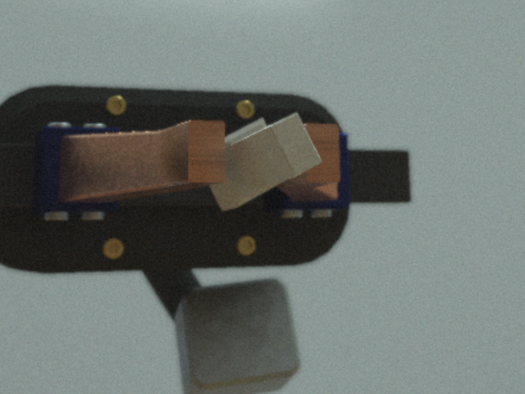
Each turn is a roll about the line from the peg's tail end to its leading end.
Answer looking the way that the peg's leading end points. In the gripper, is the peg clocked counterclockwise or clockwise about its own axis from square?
clockwise
